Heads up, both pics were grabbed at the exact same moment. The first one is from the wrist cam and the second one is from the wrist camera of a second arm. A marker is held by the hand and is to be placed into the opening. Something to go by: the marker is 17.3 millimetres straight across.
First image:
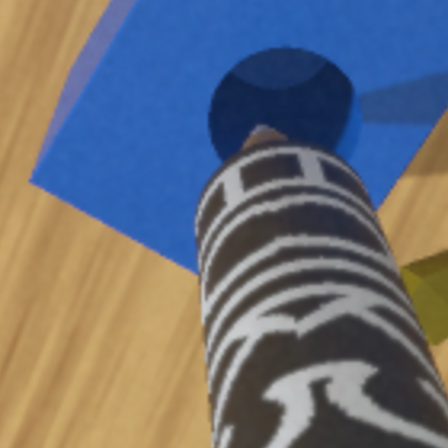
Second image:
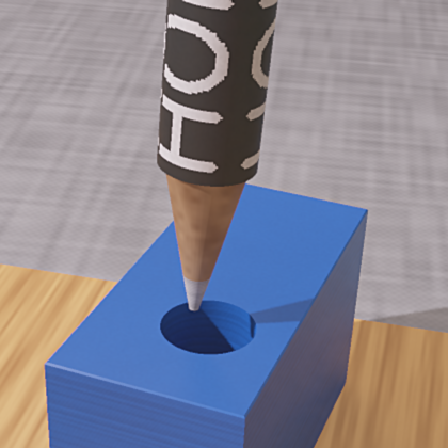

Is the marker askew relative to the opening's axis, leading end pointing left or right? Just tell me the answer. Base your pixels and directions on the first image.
Left
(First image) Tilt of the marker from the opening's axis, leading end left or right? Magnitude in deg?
Left, 3 deg
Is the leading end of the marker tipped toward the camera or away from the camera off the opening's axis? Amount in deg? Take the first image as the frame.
Away, 1 deg
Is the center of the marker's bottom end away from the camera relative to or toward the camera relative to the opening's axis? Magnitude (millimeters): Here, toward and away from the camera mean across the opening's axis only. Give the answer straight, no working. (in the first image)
0 mm
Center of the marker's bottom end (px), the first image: (261, 131)
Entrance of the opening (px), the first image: (285, 121)
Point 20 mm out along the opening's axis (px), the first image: (291, 180)
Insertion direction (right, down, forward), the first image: [0.07, -0.40, 0.92]
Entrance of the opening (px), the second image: (208, 326)
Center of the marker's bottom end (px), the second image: (194, 308)
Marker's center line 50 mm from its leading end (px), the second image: (218, 45)
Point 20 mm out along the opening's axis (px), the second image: (212, 233)
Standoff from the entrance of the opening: 4 mm
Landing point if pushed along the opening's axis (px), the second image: (193, 327)
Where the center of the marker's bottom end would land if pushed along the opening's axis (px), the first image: (261, 120)
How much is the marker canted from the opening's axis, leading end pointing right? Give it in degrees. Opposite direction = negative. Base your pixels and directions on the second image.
-3
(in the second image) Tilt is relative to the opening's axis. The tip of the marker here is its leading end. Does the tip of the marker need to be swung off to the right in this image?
Yes.
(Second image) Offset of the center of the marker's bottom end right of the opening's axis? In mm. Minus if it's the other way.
-3
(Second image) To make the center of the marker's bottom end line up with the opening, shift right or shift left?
Right
